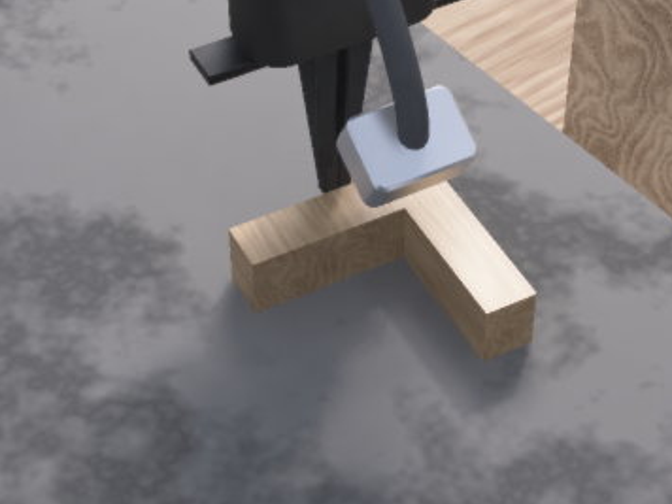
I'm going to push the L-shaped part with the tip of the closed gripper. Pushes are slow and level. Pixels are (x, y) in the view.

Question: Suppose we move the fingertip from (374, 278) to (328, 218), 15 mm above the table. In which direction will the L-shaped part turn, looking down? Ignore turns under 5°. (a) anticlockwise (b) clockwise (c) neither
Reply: b

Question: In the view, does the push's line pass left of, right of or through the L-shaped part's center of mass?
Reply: Left of it
